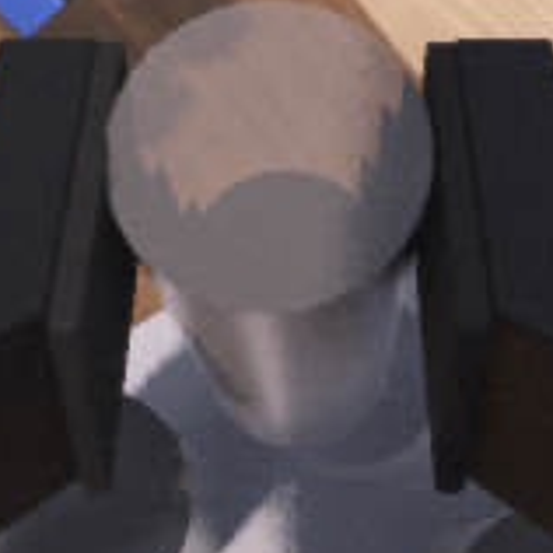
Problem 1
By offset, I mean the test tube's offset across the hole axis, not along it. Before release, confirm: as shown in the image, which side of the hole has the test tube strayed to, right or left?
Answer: Left
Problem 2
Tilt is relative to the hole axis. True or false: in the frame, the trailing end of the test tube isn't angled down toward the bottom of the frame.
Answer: True
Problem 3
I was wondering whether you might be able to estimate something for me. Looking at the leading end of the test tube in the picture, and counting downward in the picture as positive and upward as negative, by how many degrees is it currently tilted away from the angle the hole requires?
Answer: +2°
